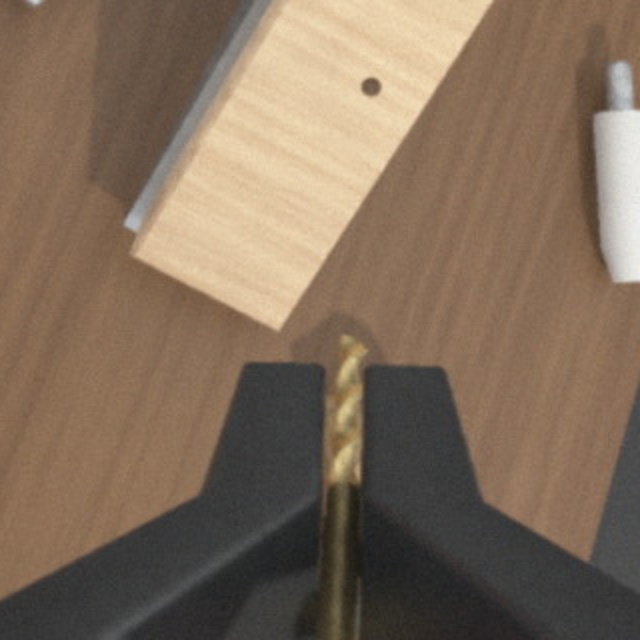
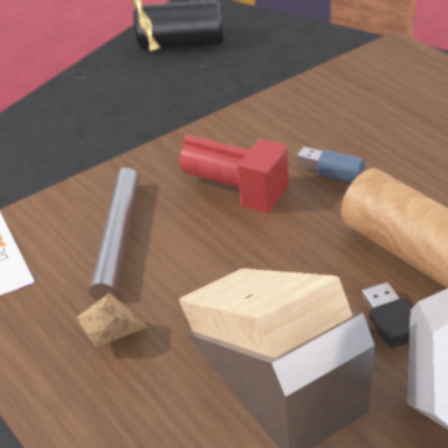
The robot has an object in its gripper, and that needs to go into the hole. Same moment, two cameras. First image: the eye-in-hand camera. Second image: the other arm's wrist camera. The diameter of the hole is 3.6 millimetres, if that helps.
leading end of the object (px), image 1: x=352, y=343
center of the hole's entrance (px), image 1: x=371, y=87
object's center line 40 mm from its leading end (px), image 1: x=339, y=579
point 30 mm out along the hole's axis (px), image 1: x=372, y=157
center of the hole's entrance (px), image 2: x=248, y=296
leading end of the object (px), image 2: x=154, y=49
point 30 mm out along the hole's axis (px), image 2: x=215, y=214
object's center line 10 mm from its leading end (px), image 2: x=142, y=16
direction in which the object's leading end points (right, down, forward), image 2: [0.32, 0.90, 0.30]
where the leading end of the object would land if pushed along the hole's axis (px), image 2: x=253, y=293
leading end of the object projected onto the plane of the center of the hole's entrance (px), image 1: x=355, y=83

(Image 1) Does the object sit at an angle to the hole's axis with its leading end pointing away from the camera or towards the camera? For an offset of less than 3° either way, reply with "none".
none

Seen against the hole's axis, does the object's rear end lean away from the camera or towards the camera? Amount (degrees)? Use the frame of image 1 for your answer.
towards, 1°

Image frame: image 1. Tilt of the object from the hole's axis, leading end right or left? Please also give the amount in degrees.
right, 1°

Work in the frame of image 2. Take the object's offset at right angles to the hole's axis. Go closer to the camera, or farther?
Closer.

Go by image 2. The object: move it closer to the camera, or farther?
Closer
